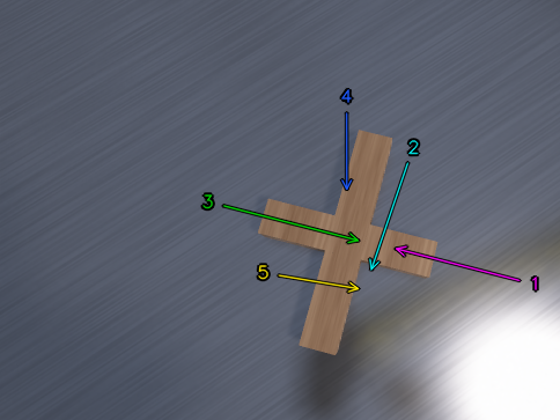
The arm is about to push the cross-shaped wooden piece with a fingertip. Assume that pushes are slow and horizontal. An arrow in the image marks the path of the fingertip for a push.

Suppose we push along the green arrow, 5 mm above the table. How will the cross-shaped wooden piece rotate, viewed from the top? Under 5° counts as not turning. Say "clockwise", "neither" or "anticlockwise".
neither
